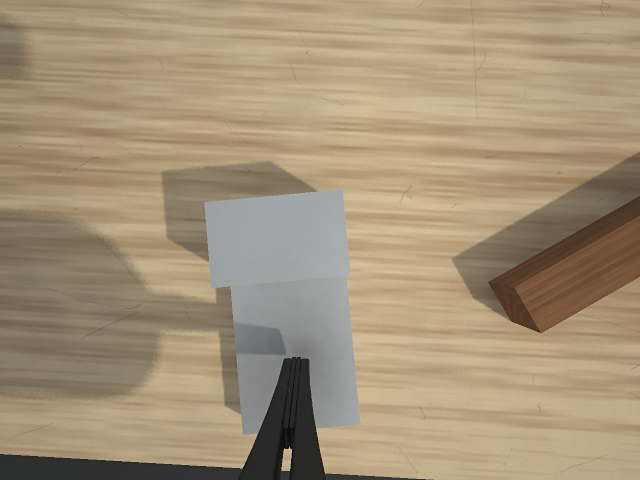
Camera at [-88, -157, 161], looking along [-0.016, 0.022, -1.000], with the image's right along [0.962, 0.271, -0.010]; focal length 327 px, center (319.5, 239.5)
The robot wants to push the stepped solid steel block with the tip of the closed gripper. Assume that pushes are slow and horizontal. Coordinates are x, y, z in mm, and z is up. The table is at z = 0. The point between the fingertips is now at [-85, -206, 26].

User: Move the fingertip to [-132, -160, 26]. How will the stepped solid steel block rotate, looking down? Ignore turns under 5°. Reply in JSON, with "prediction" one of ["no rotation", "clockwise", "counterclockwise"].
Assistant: {"prediction": "clockwise"}

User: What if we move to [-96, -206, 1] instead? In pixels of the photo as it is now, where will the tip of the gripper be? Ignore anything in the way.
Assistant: [278, 341]
